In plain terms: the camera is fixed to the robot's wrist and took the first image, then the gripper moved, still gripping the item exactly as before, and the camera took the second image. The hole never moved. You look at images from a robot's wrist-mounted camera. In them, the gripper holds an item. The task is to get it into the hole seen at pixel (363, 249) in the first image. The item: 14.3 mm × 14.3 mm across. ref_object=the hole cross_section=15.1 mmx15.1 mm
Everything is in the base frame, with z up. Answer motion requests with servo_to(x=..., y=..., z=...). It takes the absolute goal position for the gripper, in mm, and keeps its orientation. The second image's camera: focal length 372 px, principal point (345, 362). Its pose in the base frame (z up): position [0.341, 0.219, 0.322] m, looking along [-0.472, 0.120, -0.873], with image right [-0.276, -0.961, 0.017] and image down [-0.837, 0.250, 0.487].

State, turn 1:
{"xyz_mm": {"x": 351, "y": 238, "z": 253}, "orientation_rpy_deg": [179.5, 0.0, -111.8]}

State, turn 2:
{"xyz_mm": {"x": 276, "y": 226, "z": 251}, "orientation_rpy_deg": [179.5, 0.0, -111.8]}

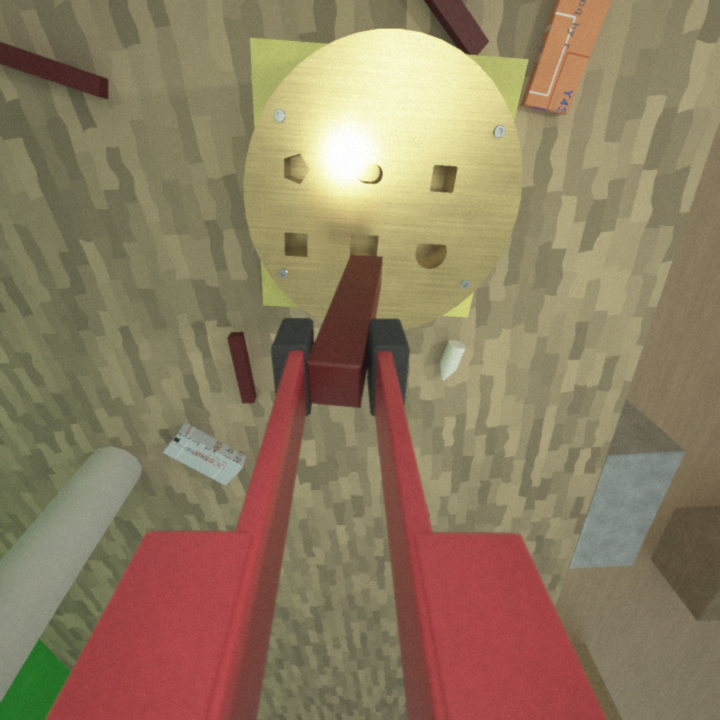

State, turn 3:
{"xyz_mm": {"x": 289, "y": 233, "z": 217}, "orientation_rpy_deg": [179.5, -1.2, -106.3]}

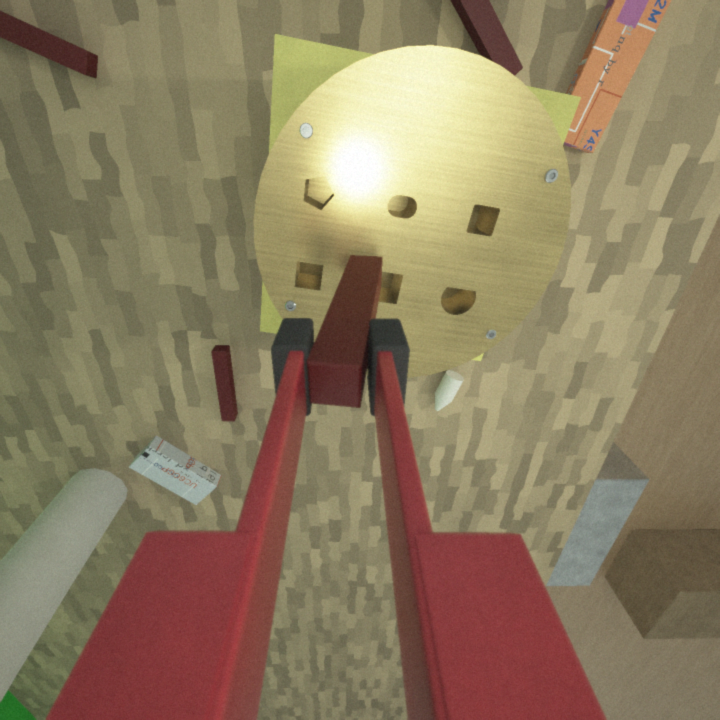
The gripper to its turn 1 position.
servo_to(x=351, y=238, z=253)
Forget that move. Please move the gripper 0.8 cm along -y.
servo_to(x=289, y=225, z=217)
